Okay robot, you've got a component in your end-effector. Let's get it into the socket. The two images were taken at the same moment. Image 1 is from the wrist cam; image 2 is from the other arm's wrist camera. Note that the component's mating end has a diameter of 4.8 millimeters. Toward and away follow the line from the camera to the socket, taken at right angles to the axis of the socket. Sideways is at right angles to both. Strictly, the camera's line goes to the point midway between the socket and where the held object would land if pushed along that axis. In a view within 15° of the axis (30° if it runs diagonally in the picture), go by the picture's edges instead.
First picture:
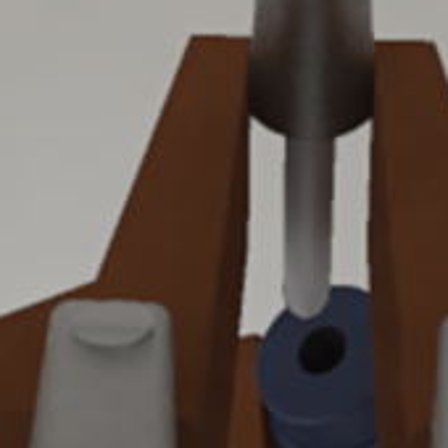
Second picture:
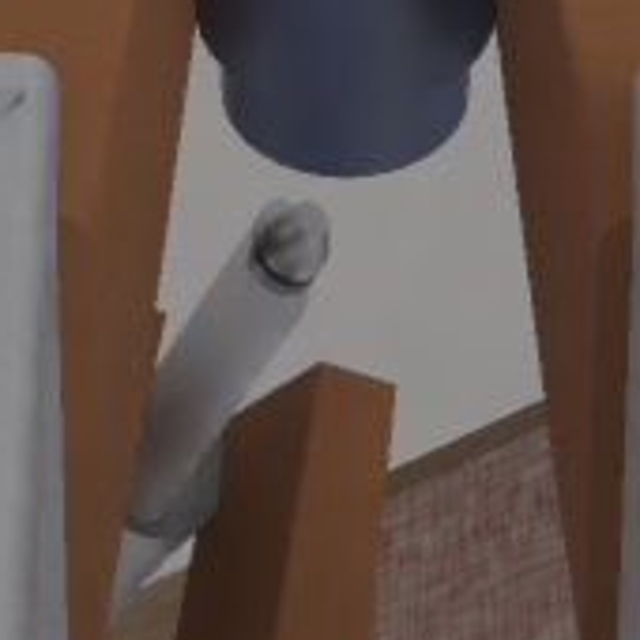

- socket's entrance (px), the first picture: [322, 350]
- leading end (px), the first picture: [306, 311]
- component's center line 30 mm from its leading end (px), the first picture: [311, 81]
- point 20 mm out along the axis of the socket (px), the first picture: [241, 243]
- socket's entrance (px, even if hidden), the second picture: [345, 91]
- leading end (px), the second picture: [311, 218]
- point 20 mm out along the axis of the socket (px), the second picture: [344, 322]
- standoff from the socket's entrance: 9 mm
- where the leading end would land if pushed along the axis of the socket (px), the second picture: [311, 108]
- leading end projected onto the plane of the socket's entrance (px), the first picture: [341, 358]
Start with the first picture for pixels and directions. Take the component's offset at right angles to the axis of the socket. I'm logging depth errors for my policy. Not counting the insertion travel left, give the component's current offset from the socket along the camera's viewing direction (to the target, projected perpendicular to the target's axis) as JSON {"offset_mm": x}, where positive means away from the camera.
{"offset_mm": -2}
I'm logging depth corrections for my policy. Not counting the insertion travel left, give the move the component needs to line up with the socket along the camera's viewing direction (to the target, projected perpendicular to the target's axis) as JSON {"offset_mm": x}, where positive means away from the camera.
{"offset_mm": 2}
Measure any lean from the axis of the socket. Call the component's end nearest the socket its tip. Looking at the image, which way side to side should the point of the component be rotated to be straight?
Right
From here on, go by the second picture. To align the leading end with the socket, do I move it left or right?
right
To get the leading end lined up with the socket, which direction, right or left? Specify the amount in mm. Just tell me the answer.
right, 2 mm
